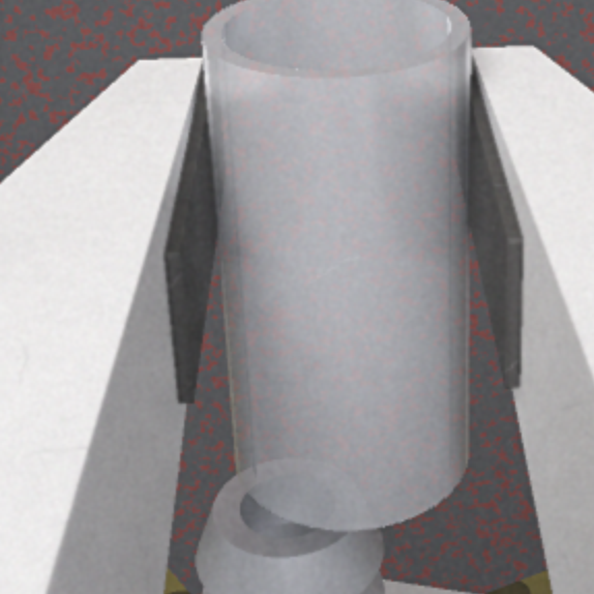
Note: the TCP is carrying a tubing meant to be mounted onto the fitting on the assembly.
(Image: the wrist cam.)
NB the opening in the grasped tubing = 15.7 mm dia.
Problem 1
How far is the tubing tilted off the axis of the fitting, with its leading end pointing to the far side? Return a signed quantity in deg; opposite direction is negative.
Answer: 0
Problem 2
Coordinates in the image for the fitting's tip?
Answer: (287, 505)
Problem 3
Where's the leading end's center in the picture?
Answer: (352, 453)
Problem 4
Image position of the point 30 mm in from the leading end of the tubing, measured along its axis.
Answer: (339, 104)
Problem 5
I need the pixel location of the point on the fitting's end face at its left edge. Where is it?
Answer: (212, 510)
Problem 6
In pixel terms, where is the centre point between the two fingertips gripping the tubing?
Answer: (339, 110)
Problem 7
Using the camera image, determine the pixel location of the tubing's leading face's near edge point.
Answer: (359, 532)
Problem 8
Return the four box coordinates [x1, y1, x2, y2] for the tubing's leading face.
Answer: [236, 385, 468, 533]
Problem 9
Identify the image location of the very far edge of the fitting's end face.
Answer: (286, 458)
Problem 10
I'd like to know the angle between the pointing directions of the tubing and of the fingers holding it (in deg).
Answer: 90°
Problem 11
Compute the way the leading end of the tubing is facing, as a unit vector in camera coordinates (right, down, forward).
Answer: [0.02, 0.92, 0.39]
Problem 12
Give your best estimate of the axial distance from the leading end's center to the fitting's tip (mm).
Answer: 5.0 mm
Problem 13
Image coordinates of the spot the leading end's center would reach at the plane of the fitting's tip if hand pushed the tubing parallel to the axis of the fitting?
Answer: (354, 504)
